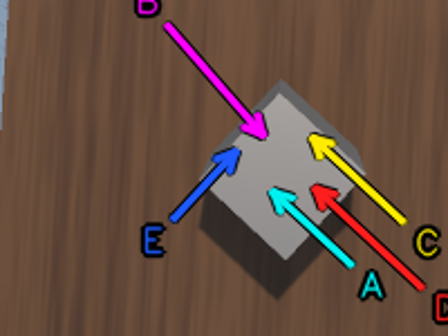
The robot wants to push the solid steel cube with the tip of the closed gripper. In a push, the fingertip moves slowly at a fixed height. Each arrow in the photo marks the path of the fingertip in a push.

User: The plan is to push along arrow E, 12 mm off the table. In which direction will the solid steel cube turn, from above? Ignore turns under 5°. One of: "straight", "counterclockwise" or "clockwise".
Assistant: clockwise
